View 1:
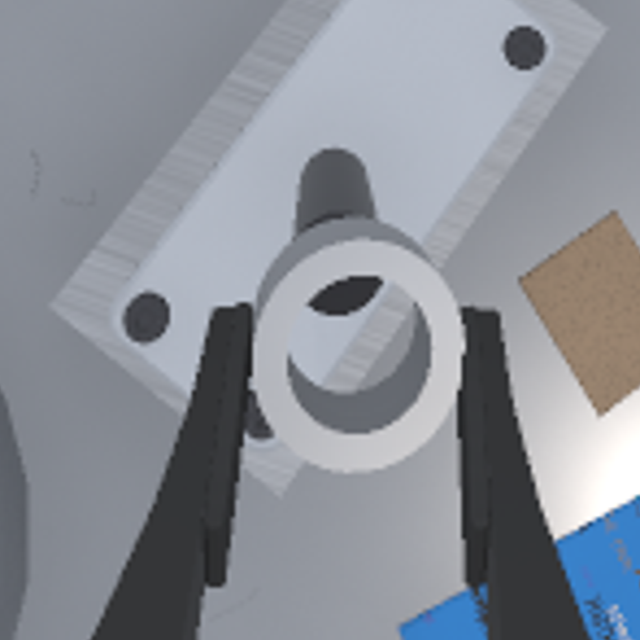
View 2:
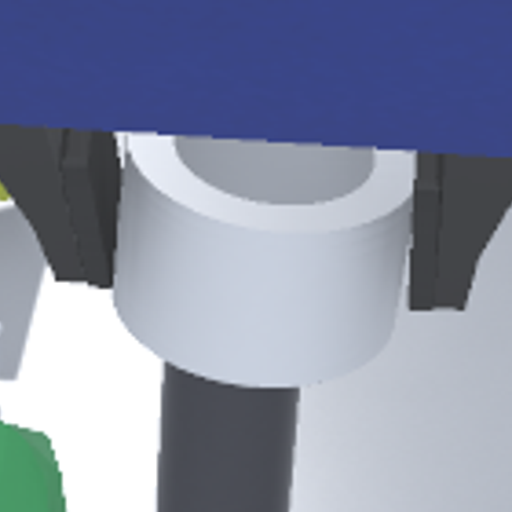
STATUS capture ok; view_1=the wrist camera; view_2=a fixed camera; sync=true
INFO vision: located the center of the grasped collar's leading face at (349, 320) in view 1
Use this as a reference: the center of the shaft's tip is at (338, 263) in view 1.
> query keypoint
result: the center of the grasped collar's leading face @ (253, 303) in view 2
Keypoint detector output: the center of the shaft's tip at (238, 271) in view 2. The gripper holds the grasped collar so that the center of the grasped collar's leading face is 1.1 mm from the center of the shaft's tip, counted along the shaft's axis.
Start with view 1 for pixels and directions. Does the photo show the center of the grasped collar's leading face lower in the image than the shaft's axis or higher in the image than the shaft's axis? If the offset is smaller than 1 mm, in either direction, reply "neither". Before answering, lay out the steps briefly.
Leading end at (349, 320), shaft at (338, 263)
Gap along the axis ≈ 1.1 mm
Pushed straight on, it lands at (349, 317)
Its miss has a component of 54.4 px toward the bottom of the picture
Scale that way ≈ 9.94 px/mm
Offset = 54.4 / 9.94 = 5.5 mm
Final answer: Lower

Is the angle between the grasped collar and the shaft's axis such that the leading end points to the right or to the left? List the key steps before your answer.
Leading end at (349, 320)
10 mm back along its center line: (357, 344)
If it were straight, that would be at (351, 344)
The difference has a component of 5.4 px to the right
At about 10.04 px/mm, that's 5.4 / 10.04 = 0.5 mm
Its tail end leans asin(0.5 / 10) = 3° that way, so its leading end points to the left
Final answer: Left

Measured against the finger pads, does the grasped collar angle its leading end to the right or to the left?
Left

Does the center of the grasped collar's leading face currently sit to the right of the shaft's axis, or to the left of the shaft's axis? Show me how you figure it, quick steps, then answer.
Leading end at (349, 320), shaft at (338, 263)
Gap along the axis ≈ 1.1 mm
Pushed straight on, it lands at (349, 317)
Its miss has a component of 12.4 px to the right
Scale that way ≈ 9.24 px/mm
Offset = 12.4 / 9.24 = 1.3 mm
Final answer: Right
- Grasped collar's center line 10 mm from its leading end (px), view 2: (269, 189)
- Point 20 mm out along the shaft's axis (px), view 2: (254, 39)
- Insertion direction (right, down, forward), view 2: [-0.05, 0.81, 0.58]
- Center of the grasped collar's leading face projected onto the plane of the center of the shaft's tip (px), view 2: (252, 315)
